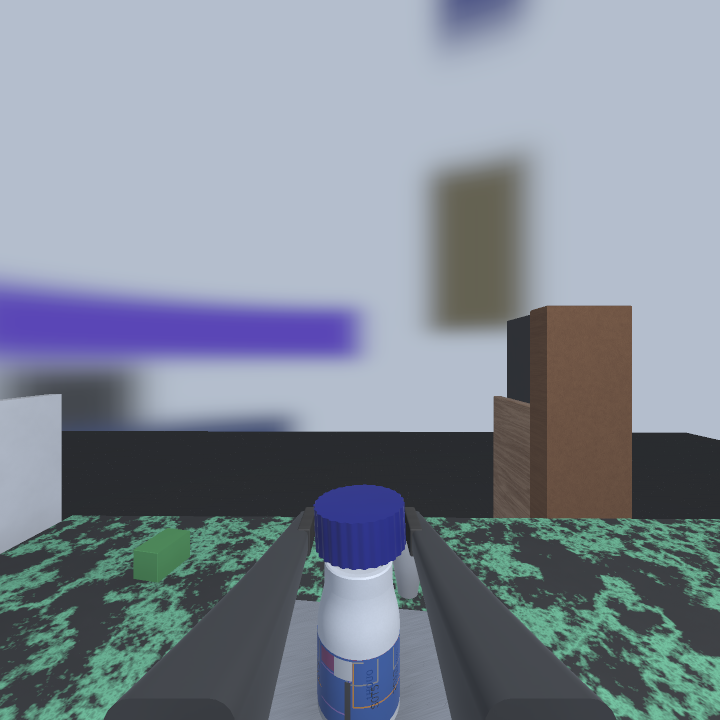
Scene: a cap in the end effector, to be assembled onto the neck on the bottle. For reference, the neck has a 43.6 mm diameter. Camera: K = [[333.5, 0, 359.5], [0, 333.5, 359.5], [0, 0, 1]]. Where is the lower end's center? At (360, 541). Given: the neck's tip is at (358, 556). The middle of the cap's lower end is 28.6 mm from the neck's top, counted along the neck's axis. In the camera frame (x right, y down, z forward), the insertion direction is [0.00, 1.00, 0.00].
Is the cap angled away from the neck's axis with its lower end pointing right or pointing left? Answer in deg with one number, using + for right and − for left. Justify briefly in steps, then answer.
Lower end at (360, 541)
20 mm back along its center line: (359, 504)
If it were straight, that would be at (360, 504)
The difference has a component of 1.7 px left
At about 1.86 px/mm, that's 1.7 / 1.86 = 0.9 mm
Its upper end leans asin(0.9 / 20) = 3° that way, so its lower end points right
Answer: 3

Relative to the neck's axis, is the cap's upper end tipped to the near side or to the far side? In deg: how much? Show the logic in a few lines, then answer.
Lower end at (360, 541)
20 mm back along its center line: (359, 504)
If it were straight, that would be at (360, 504)
The difference has a component of 0.0 px to the near side
At about 0.81 px/mm, that's 0.0 / 0.81 = 0.0 mm
Its upper end leans asin(0.0 / 20) = 0° that way
Answer: 0 degrees

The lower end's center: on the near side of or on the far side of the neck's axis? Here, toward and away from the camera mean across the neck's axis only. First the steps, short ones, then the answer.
Lower end at (360, 541), neck at (358, 556)
Gap along the axis ≈ 28.6 mm
Pushed straight on, it lands at (360, 594)
Its miss has a component of 38.0 px to the near side
Scale that way ≈ 1.09 px/mm
Offset = 38.0 / 1.09 = 34.9 mm
Answer: Near side

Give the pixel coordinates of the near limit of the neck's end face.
(358, 577)

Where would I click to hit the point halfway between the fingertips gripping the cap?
(360, 518)

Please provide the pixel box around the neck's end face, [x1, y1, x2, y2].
[326, 539, 391, 577]

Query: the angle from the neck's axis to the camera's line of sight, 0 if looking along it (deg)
59 degrees

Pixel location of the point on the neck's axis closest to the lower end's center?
(358, 512)
